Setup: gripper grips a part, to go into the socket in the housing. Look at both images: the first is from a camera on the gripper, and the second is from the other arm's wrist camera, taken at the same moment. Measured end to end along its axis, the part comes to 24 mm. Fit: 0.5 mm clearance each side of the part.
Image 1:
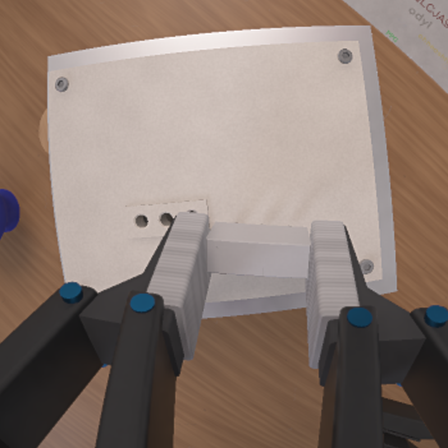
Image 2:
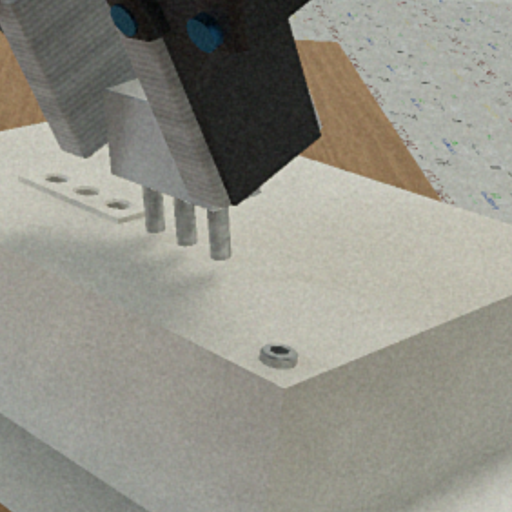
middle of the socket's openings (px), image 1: [166, 219]
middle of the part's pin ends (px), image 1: [262, 229]
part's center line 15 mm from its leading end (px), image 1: [259, 246]
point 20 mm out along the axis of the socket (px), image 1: [150, 229]
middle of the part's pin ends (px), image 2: [187, 242]
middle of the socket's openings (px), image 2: [86, 190]
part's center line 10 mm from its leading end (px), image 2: [182, 183]
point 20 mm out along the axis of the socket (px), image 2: [96, 80]
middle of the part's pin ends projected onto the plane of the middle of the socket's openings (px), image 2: [186, 249]
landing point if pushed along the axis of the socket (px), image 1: [261, 228]
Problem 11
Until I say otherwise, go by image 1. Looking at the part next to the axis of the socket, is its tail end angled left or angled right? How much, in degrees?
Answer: left, 5°
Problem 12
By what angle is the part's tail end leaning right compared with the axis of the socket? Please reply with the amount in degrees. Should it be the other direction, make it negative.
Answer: -5
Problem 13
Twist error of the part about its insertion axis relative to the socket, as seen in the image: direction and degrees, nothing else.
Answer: clockwise 9°
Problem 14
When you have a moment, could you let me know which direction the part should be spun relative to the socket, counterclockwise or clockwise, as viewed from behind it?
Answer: Counterclockwise
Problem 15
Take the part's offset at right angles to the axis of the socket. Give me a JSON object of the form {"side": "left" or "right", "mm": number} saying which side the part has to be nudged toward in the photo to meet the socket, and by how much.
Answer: {"side": "left", "mm": 29.0}
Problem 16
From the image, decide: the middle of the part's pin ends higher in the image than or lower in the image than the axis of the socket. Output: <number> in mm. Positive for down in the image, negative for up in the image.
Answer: +2.5
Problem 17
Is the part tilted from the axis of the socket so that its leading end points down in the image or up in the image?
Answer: up
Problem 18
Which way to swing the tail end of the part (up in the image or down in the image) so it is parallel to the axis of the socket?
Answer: up
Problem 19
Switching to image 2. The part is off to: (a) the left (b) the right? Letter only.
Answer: b
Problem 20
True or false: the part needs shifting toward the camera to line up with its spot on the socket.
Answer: False
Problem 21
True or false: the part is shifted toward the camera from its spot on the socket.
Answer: True
